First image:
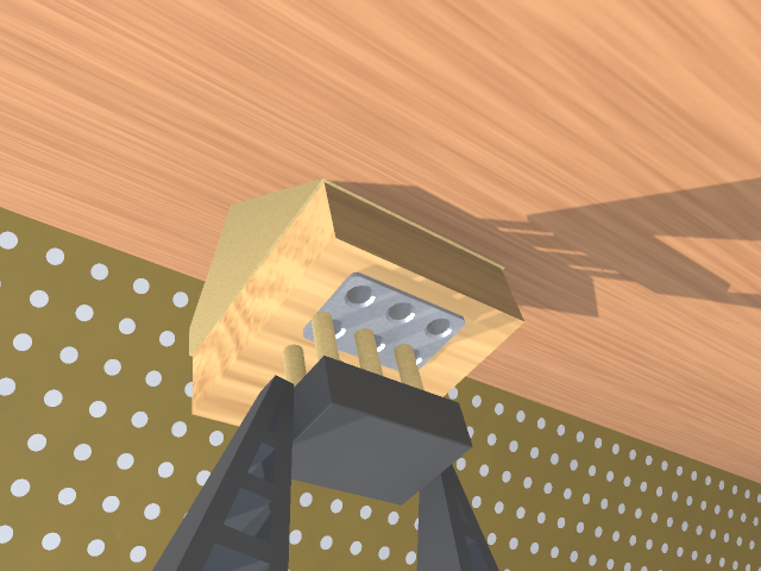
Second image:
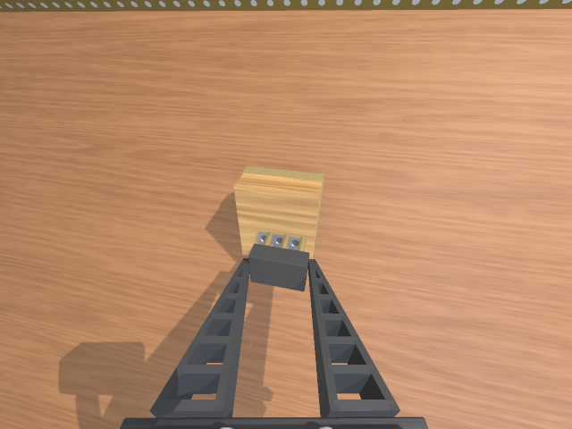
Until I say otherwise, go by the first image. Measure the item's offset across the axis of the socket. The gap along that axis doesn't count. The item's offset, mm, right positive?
-9.7 mm
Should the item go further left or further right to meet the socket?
right
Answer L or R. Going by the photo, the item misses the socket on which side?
L
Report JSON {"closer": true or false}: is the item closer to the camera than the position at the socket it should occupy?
{"closer": false}
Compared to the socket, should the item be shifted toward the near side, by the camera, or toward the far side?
Toward the near side, 1.7 mm.
